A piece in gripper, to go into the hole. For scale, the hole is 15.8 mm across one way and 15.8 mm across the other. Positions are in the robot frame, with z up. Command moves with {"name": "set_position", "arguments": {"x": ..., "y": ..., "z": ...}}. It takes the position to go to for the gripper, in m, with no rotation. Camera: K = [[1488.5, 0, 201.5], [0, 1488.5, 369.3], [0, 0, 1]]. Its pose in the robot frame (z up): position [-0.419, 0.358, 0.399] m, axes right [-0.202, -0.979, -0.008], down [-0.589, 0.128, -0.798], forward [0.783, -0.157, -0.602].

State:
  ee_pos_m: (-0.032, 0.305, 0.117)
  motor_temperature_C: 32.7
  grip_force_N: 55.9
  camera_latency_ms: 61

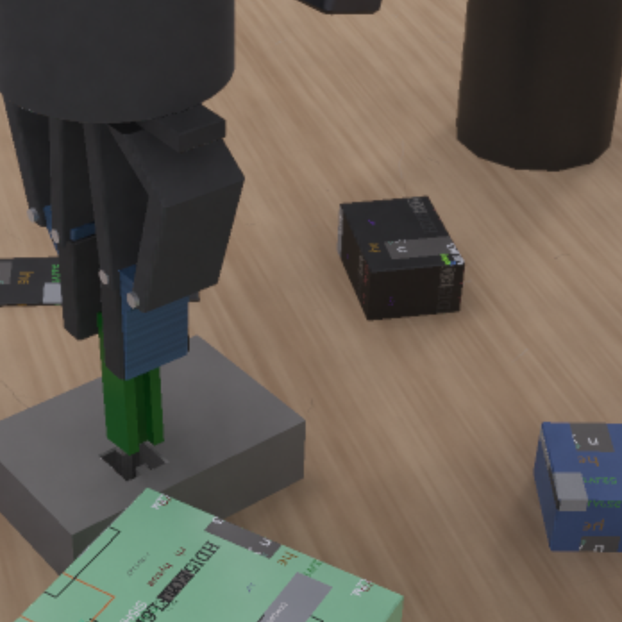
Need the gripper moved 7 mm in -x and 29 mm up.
{"name": "set_position", "arguments": {"x": -0.039, "y": 0.305, "z": 0.146}}
